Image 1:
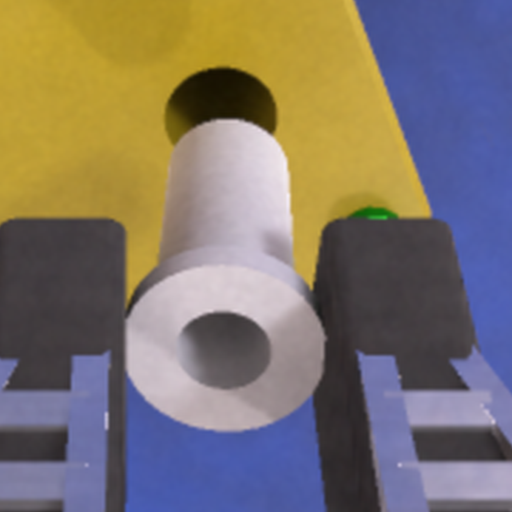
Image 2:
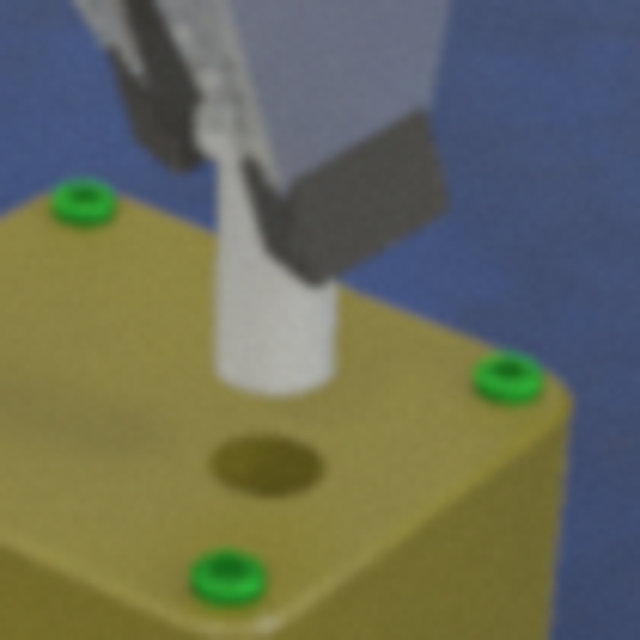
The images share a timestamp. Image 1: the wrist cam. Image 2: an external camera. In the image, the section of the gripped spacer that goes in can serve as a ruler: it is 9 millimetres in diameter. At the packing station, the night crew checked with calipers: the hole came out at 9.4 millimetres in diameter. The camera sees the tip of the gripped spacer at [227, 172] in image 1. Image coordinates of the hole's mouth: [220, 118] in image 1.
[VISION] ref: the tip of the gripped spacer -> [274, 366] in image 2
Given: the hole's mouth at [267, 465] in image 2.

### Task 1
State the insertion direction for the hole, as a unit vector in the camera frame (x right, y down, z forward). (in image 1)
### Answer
[0.00, -0.40, 0.92]
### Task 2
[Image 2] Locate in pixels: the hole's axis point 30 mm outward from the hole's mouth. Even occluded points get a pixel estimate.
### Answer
[288, 121]
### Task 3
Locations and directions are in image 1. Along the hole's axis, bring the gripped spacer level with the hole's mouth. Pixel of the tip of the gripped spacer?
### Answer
[220, 116]
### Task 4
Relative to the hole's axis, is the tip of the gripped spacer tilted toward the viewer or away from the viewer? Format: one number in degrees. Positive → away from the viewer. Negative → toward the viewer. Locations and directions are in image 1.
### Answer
1
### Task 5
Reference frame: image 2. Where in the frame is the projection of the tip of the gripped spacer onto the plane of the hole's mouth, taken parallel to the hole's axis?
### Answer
[268, 465]
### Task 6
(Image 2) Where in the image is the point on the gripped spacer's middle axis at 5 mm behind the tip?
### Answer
[275, 307]
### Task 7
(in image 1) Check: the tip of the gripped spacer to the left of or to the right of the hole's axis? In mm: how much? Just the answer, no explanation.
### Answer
0 mm
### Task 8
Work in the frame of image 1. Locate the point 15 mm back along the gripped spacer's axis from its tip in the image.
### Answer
[225, 291]
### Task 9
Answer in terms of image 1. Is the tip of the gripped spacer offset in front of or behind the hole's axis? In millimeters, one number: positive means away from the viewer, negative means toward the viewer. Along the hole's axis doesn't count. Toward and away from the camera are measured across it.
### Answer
0
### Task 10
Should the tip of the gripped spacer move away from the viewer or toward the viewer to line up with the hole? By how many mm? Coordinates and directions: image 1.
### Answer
0 mm
